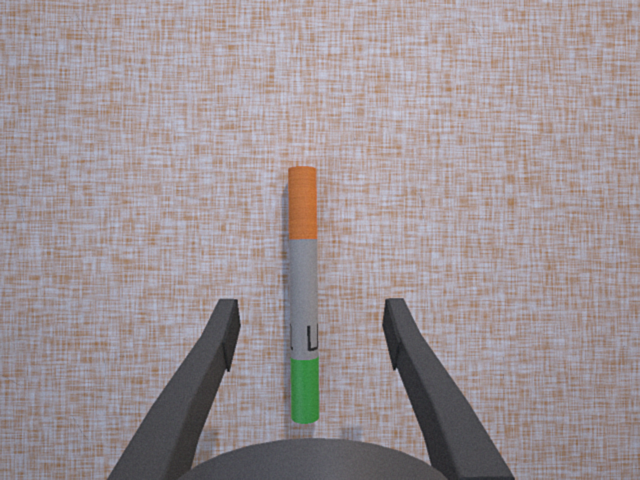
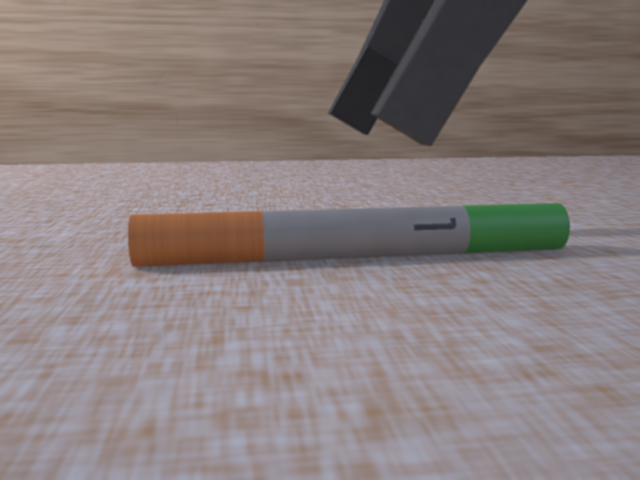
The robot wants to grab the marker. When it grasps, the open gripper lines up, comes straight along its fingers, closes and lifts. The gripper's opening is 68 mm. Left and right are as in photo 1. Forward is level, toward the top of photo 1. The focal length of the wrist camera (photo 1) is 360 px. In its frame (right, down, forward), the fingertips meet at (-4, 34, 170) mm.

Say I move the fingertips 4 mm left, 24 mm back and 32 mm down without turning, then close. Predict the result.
It's held firmly, and lifts cleanly.
